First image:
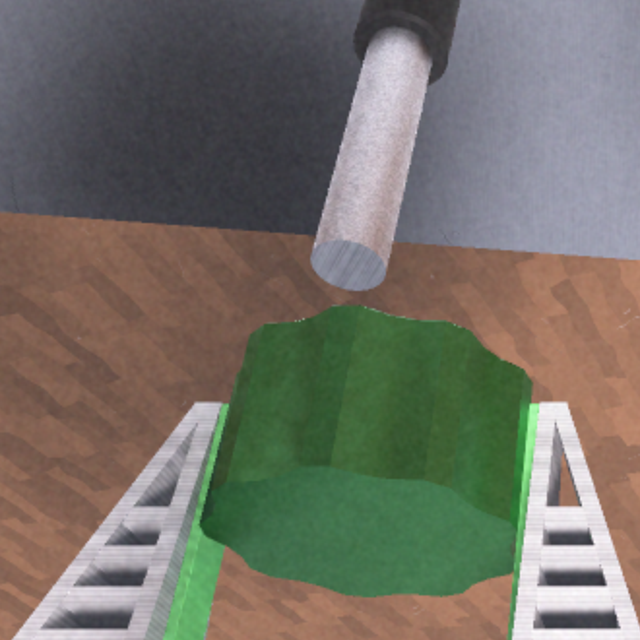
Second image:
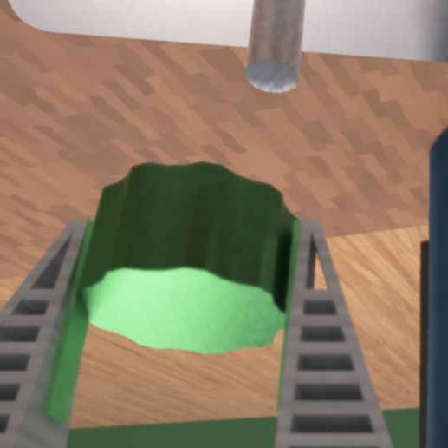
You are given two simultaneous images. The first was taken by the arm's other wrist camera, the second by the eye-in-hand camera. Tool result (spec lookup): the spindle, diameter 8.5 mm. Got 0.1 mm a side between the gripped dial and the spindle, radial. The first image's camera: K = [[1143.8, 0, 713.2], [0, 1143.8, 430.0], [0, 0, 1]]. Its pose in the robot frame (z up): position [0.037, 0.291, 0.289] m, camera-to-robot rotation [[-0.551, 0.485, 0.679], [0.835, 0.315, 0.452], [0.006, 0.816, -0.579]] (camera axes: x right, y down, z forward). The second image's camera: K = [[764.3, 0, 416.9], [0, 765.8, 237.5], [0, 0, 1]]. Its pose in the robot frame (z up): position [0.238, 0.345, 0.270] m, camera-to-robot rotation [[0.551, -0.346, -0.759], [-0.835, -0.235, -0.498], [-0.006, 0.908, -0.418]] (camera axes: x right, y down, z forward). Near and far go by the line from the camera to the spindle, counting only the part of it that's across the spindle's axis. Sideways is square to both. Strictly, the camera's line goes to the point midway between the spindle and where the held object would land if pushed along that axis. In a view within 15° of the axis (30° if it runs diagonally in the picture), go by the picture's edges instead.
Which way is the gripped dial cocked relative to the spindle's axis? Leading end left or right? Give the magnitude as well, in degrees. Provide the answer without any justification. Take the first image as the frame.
Left, 2 degrees
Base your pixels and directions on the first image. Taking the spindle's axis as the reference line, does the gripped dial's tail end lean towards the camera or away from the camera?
Away
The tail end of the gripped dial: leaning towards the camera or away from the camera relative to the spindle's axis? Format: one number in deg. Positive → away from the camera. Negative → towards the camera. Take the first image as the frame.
5
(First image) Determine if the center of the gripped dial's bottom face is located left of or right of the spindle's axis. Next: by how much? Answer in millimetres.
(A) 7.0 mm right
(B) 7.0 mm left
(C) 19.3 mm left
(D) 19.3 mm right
A
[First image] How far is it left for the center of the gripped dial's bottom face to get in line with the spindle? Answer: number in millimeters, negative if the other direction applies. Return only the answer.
7.0
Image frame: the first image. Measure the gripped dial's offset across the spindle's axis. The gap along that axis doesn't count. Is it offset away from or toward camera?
Toward
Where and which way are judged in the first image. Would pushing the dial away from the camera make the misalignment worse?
No
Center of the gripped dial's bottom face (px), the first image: (390, 389)
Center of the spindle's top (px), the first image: (348, 265)
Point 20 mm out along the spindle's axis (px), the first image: (314, 403)
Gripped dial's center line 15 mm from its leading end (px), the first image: (368, 523)
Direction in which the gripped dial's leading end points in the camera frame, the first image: [0.00, -0.87, 0.50]
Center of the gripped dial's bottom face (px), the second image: (203, 215)
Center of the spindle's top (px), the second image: (272, 76)
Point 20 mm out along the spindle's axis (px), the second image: (260, 187)
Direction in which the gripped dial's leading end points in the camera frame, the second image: [0.00, -0.87, 0.50]
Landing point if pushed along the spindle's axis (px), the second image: (219, 95)
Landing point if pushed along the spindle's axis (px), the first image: (421, 233)
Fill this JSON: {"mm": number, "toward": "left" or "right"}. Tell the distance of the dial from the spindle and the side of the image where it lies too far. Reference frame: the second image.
{"mm": 7.9, "toward": "left"}
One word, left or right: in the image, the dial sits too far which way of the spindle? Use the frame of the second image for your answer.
left
